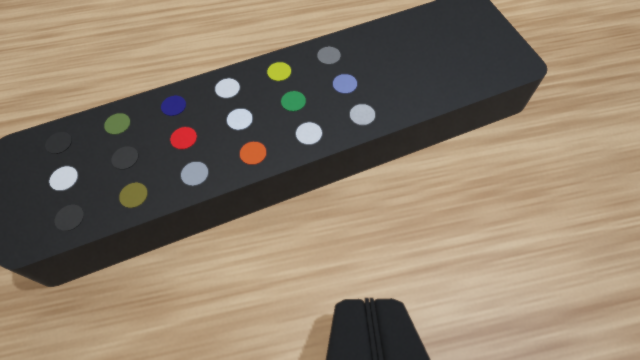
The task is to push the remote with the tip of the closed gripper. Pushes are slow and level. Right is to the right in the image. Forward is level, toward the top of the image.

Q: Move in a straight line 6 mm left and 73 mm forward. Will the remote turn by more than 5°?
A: Yes.
